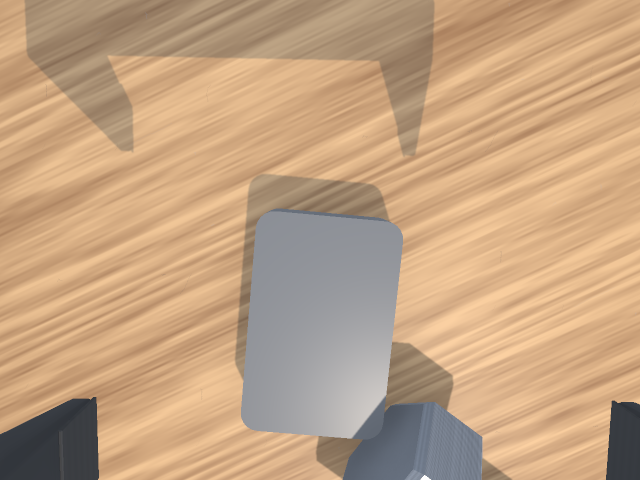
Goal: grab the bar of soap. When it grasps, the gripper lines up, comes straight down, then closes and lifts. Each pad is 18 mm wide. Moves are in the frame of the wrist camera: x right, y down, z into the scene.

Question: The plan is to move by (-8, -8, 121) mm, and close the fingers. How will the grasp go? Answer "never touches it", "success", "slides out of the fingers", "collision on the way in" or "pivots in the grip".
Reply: success
